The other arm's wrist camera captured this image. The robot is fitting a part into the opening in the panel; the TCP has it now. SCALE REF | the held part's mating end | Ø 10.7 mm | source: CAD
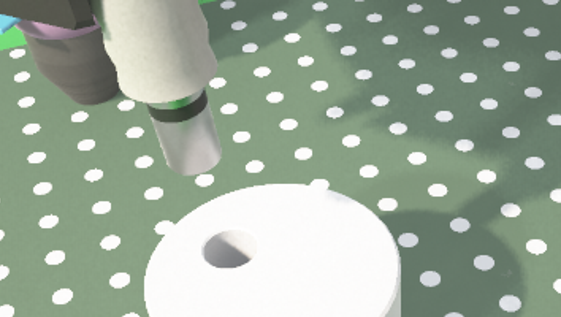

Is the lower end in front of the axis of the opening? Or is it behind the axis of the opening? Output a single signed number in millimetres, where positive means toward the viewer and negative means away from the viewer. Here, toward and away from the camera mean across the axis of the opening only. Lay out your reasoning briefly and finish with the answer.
Lower end at [194, 157], opening at [230, 247]
Gap along the axis ≈ 27.9 mm
Pushed straight in, it lands at [221, 260]
Its miss has a component of 10.5 px toward the viewer
Scale that way ≈ 3.18 px/mm
Offset = 10.5 / 3.18 = 3.3 mm
=> 3.3
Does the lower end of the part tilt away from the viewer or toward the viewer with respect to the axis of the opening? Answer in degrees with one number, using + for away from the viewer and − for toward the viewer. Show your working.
If it were straight, the part would be seen about 53° from end-on
It's seen about 54° from end-on
Its rear end leans 54 - 53 = 1° away from the viewer, so its lower end points toward the viewer
=> -1
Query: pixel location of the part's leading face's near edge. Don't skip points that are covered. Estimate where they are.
[198, 174]
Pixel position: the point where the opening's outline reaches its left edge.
[203, 253]
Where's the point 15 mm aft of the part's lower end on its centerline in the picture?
[173, 88]
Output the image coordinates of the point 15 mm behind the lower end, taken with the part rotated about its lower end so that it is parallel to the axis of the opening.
[176, 88]
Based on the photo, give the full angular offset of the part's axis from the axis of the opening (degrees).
2
